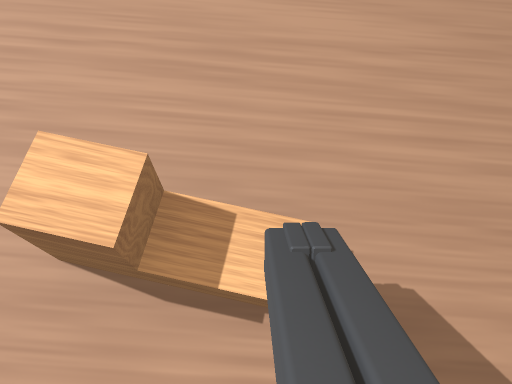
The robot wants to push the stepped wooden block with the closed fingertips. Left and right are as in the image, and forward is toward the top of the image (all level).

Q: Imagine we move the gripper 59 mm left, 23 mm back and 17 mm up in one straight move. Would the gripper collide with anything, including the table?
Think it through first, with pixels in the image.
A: Path of the gripper's tip: [300, 250] to [87, 316]
Height above the table: 32 mm to 48 mm
Nothing is in the way.
Answer: No.
